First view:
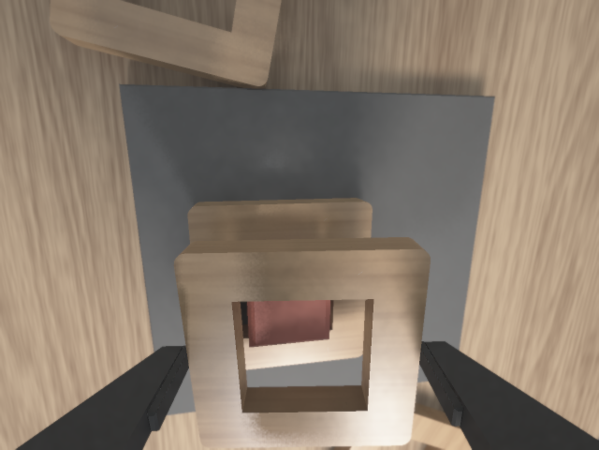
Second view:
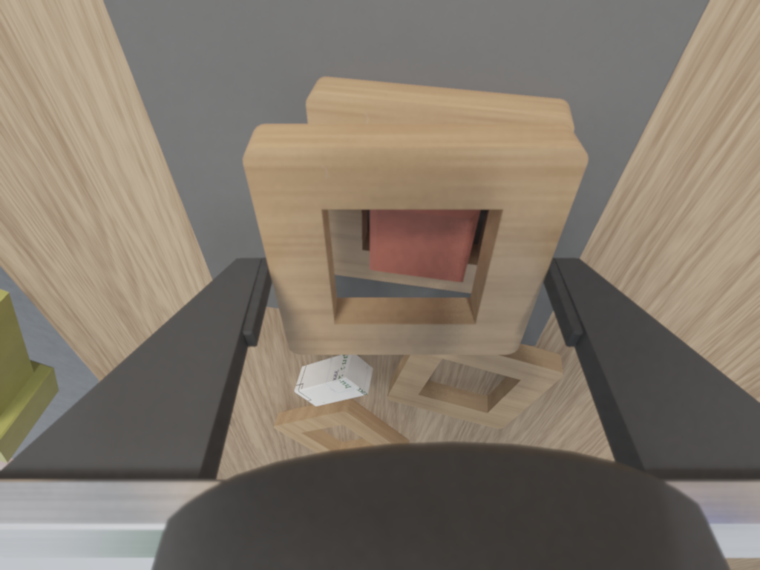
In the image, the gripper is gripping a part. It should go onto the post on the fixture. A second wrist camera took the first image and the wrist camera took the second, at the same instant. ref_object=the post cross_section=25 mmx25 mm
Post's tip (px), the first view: (290, 309)
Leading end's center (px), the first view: (303, 337)
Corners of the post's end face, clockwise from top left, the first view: (253, 278), (326, 274), (325, 338), (255, 345)
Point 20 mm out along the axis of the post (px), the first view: (302, 353)
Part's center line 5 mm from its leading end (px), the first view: (303, 349)
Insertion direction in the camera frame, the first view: [-0.16, -0.23, 0.96]
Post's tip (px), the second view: (419, 247)
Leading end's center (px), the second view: (406, 246)
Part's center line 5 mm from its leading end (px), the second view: (407, 262)
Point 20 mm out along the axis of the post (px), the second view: (409, 311)
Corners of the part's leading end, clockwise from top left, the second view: (249, 123), (577, 123), (509, 328), (294, 328)
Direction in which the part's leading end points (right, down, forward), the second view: [0.00, -0.72, 0.70]
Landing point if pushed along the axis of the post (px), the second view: (409, 229)
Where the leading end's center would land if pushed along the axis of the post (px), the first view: (299, 325)

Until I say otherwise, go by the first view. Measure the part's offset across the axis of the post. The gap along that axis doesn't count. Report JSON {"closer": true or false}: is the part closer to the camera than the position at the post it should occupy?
{"closer": false}

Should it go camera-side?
Yes.

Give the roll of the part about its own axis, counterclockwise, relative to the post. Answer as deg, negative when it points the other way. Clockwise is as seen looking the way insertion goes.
+1

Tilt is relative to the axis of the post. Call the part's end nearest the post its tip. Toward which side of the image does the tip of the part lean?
Right

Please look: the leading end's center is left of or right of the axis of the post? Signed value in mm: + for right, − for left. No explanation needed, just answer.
+1.3

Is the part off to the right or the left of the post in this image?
The right
